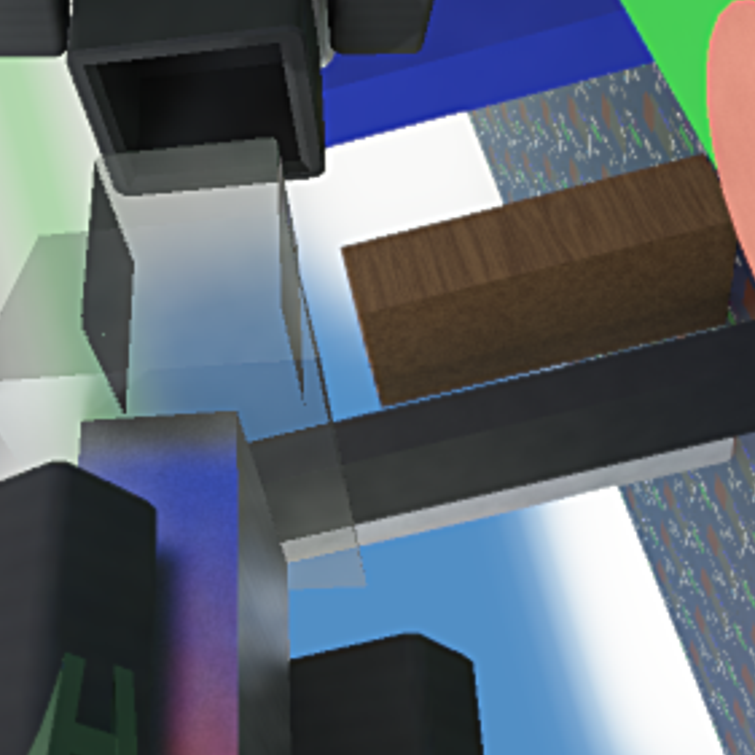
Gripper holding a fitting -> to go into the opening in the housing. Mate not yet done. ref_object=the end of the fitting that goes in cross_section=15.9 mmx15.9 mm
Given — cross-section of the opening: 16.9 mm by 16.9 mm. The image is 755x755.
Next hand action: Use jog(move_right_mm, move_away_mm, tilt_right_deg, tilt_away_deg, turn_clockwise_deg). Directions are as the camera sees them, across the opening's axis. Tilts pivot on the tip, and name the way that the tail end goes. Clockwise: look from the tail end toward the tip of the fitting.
jog(0.0, 0.0, 0, 0, 0)
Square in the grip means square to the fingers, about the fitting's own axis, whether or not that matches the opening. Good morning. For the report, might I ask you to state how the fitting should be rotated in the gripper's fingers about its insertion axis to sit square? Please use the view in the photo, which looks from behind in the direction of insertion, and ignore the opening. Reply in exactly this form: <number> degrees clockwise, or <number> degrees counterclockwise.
30 degrees counterclockwise
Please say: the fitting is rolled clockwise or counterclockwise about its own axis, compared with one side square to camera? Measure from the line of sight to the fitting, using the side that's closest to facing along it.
counterclockwise
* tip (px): (200, 198)
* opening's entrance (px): (202, 121)
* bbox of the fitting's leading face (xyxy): [100, 137, 293, 252]
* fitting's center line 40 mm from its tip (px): (192, 643)
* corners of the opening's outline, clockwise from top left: (94, 70), (279, 49), (301, 167), (135, 183)
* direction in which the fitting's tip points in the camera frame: [0.03, -0.80, 0.60]
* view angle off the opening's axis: 49 degrees
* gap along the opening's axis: 9.3 mm
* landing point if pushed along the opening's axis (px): (202, 121)
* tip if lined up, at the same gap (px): (201, 198)
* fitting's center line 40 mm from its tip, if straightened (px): (192, 643)
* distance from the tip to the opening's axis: 0.0 mm
